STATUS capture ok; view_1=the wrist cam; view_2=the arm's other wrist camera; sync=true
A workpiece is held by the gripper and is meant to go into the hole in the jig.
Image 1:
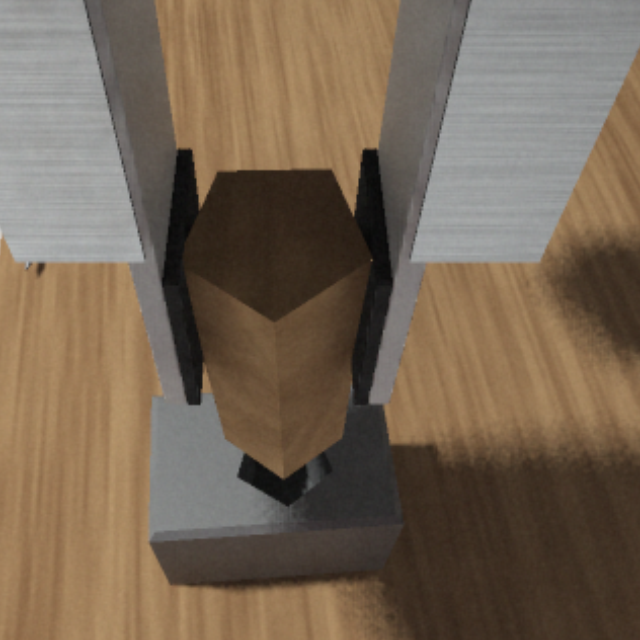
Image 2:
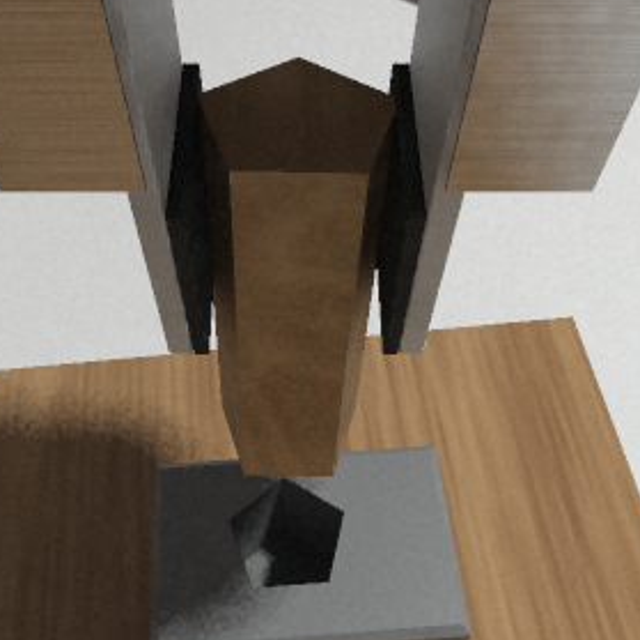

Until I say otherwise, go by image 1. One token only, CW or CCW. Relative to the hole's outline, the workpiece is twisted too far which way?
CW

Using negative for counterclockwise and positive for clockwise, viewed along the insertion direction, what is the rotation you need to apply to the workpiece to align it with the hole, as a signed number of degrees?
-4°

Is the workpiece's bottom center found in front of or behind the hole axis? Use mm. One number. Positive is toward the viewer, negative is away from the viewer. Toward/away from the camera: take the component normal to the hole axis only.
6

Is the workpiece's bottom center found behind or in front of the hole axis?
In front

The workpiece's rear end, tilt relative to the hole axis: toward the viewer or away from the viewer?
Toward

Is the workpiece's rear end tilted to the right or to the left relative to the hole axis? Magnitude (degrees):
Left, 1 degree

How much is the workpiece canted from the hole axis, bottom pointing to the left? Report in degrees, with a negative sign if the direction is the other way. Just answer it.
-1

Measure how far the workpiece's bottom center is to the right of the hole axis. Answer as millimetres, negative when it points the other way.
0
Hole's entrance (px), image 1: (284, 459)
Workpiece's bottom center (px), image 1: (283, 420)
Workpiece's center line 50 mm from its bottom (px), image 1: (276, 270)
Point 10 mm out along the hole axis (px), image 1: (284, 440)
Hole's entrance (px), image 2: (287, 534)
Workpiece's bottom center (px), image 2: (288, 424)
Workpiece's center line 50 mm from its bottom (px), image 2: (297, 171)
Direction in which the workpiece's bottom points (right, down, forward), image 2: [-0.03, 0.65, 0.76]
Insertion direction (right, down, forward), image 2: [0.00, 0.56, 0.83]
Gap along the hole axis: 32 mm
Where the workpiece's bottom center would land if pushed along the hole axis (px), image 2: (290, 501)
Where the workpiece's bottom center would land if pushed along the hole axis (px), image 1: (282, 485)

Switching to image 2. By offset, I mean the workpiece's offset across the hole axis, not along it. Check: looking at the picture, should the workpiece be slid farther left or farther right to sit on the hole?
Farther left

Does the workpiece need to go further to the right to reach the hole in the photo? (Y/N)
N
